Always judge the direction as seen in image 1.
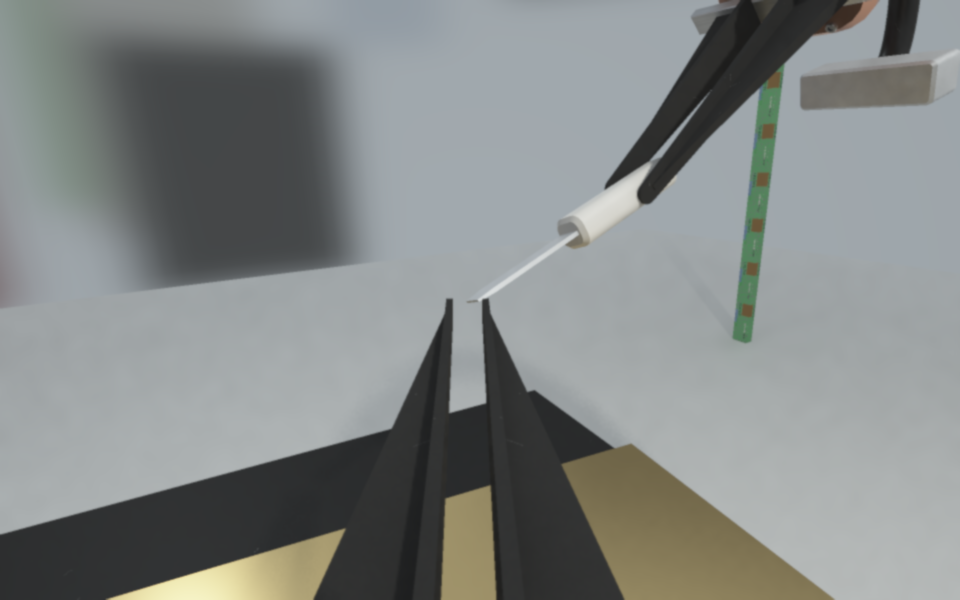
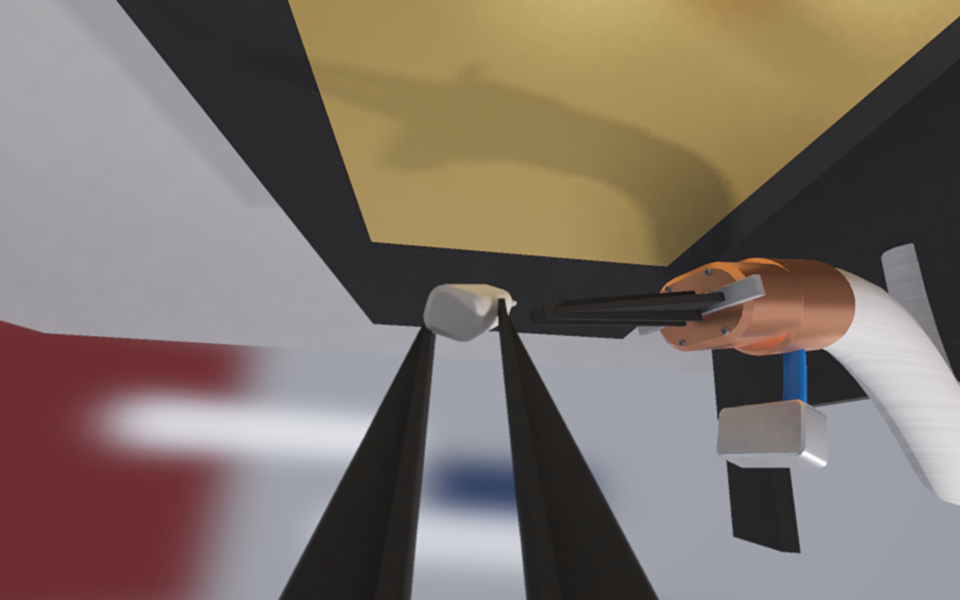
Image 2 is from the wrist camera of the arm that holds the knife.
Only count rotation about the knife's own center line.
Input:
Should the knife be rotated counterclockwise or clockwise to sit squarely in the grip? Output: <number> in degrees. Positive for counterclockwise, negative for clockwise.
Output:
-17.3
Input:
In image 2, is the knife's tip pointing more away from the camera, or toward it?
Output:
away
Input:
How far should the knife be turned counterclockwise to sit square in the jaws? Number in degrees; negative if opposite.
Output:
-17.3
